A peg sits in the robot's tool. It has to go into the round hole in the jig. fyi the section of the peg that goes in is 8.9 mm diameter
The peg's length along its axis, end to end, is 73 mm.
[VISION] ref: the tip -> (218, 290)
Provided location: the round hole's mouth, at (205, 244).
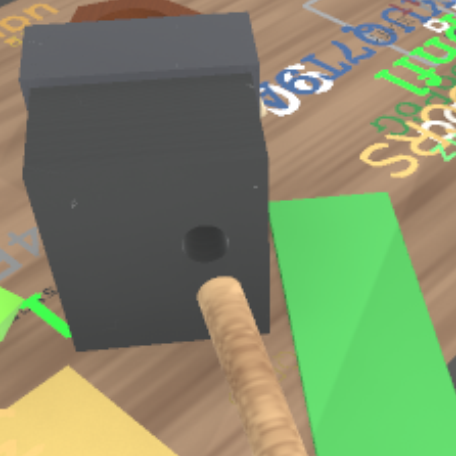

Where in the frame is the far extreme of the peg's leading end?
(219, 303)
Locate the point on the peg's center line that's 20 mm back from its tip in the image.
(248, 370)
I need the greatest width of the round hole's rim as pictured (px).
47 px
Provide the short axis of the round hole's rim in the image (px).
37 px
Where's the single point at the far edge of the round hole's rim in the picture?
(207, 262)
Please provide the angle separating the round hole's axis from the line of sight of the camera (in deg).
40.8°
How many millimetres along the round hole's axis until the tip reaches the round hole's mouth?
12.3 mm
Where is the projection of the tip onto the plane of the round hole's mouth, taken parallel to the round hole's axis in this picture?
(213, 248)
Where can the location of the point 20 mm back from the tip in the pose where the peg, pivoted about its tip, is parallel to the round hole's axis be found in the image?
(227, 367)
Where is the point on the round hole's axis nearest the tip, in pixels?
(210, 286)
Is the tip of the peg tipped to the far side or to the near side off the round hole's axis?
near side
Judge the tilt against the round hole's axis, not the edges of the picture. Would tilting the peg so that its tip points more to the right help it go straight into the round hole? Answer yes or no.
yes
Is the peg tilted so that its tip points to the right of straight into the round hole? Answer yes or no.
no
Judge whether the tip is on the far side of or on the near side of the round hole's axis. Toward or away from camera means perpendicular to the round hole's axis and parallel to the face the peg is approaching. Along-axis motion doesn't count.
far side
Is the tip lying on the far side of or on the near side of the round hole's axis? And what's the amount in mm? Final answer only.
far side, 1.3 mm
